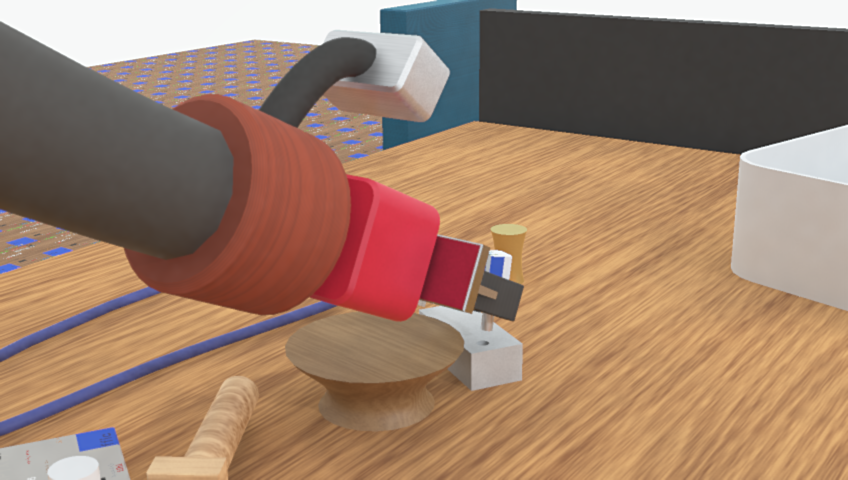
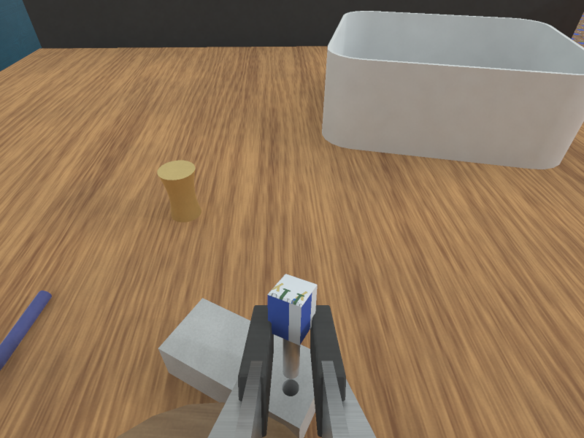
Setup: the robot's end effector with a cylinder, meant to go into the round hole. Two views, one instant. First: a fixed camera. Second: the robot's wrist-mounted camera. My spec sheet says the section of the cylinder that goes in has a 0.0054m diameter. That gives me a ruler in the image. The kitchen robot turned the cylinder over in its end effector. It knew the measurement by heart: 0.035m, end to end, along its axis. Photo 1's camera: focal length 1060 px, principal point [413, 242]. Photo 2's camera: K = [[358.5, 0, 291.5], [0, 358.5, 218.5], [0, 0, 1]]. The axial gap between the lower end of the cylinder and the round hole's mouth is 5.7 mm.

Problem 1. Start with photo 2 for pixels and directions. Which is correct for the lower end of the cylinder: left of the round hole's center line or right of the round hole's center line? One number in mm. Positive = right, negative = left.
0.1

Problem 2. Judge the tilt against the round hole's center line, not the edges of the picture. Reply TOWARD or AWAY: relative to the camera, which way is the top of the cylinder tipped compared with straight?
AWAY

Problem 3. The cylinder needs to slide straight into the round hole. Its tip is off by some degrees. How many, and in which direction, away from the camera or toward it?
10.8 degrees, toward the camera.

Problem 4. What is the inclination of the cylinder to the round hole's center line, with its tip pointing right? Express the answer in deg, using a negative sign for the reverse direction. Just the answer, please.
-0.4

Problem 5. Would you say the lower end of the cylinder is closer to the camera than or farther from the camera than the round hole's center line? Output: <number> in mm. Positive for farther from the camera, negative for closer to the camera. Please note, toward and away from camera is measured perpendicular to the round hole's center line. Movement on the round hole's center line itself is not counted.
2.6
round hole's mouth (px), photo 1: [482, 343]
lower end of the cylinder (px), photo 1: [486, 329]
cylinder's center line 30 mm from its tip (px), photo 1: [494, 264]
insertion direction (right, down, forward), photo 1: [0.01, 0.95, 0.31]
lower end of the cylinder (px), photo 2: [290, 371]
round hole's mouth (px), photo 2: [290, 387]
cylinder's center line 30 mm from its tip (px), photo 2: [292, 302]
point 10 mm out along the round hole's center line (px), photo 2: [290, 372]
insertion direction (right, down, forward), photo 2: [-0.01, 0.77, 0.64]
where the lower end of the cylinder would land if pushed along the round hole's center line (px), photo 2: [290, 379]
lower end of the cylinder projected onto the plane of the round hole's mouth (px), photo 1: [486, 341]

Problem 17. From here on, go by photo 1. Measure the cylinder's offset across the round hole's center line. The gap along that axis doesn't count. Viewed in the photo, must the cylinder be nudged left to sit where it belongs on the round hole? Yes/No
Yes

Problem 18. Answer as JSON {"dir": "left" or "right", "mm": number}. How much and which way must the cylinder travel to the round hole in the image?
{"dir": "left", "mm": 1.6}

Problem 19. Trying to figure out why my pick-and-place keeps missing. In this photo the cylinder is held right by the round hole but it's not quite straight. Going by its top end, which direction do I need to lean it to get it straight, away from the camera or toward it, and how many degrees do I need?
Toward the camera, 8.5°

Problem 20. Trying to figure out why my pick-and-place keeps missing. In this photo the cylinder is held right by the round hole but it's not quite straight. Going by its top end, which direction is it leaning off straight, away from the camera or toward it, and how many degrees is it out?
Away from the camera, 8.5°

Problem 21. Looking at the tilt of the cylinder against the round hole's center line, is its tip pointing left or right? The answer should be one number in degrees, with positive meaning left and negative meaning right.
6.6

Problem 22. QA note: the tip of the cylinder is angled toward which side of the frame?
Left

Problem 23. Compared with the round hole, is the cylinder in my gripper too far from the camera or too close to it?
It's too far from the camera.

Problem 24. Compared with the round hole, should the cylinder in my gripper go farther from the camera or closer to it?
It should go closer to the camera.
